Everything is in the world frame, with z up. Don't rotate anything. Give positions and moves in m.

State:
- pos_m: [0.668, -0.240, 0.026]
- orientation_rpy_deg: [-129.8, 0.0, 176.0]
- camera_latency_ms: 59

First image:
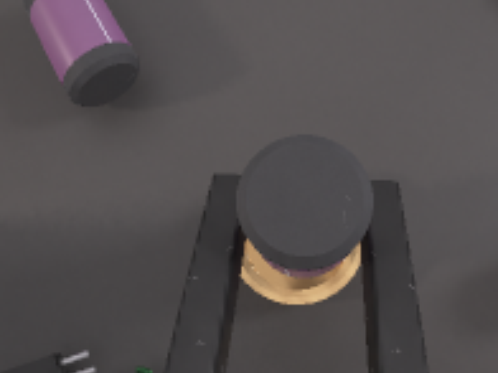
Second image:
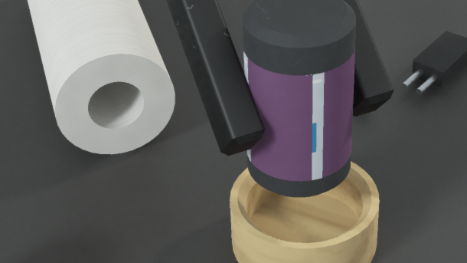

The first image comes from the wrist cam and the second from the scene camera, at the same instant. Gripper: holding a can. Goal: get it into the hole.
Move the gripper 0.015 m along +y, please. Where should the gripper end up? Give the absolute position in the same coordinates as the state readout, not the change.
[0.668, -0.225, 0.026]

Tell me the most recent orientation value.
[-129.8, 0.0, 176.0]
